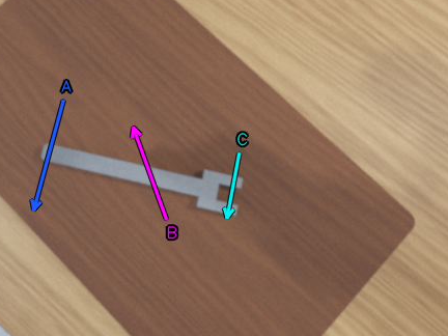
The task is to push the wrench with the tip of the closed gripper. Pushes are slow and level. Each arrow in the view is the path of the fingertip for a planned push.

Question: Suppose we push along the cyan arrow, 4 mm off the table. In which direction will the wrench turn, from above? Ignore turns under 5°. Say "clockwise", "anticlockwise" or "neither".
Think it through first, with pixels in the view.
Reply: The push goes from (239, 153) to (227, 217).
In the view, it goes mostly down.
The center of mass is at (148, 176).
The push's line passes right of the center of mass.
Pushing down, right of the center of mass, turns it clockwise.
Answer: clockwise
